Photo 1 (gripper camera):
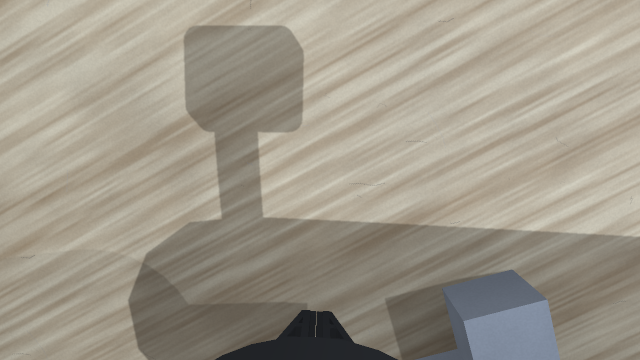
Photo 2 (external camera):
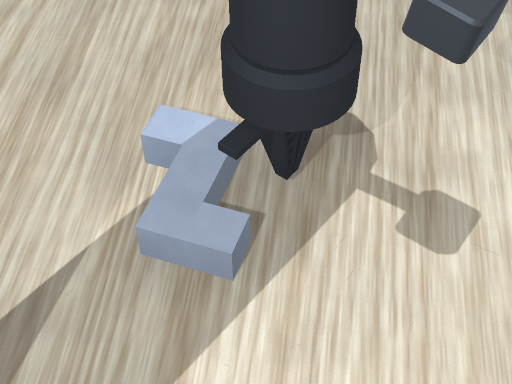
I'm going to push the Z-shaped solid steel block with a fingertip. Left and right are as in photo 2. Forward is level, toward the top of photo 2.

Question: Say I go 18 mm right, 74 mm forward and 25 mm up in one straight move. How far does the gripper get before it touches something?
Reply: All the way
